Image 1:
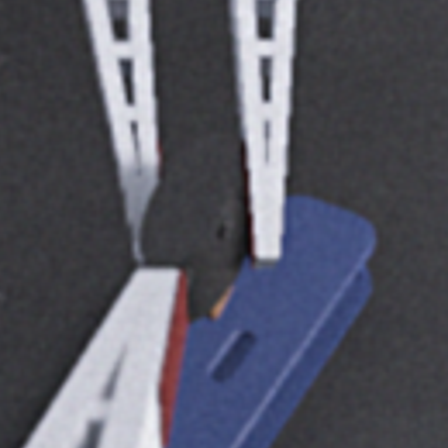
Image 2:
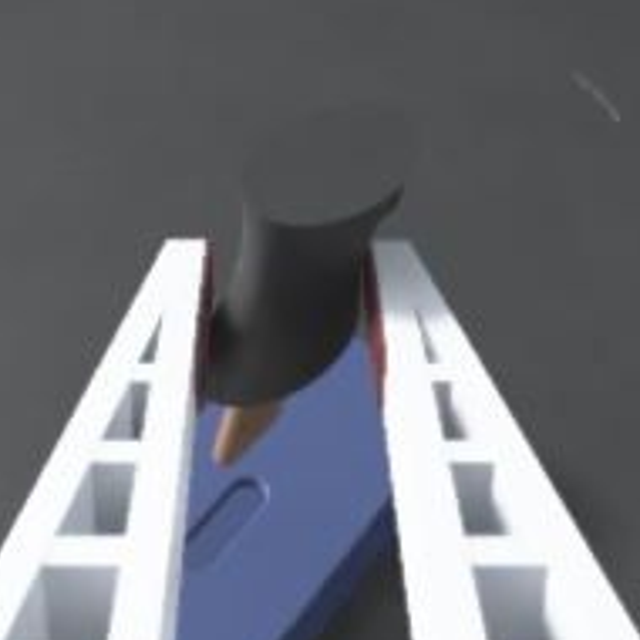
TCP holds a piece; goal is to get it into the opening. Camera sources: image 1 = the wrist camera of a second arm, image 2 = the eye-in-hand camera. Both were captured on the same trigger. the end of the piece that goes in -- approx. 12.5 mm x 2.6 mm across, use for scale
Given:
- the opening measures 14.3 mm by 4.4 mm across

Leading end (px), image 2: x=246, y=436
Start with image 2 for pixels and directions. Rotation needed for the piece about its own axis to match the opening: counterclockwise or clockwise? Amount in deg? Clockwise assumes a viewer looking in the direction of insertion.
4° clockwise
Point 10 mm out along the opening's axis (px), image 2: x=228, y=478
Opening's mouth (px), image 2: x=224, y=522
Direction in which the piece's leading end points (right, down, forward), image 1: [0.11, 0.42, 0.90]
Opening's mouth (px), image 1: x=232, y=355
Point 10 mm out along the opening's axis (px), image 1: x=231, y=323
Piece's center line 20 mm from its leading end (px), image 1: x=204, y=243
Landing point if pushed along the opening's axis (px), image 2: x=237, y=523
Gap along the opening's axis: 19 mm
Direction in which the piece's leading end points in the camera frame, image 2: [-0.24, 0.78, 0.58]
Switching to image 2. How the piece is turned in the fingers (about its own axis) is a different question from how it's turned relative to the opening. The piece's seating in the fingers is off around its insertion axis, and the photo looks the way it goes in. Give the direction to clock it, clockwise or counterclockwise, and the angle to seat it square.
counterclockwise, 29°
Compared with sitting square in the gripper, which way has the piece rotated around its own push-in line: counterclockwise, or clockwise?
It has rotated clockwise, by 29 degrees.
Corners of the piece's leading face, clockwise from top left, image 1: x=229, y=266, x=240, y=270, x=216, y=320, x=204, y=317
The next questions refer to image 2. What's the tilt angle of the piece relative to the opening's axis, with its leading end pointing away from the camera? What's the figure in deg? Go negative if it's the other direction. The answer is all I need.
-15
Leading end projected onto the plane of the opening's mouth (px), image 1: x=224, y=356
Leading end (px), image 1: x=222, y=293
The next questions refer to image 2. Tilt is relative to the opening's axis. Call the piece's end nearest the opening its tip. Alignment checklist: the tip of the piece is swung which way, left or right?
left
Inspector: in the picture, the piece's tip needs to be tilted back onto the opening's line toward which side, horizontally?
Right
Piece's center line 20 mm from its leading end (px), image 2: x=292, y=292
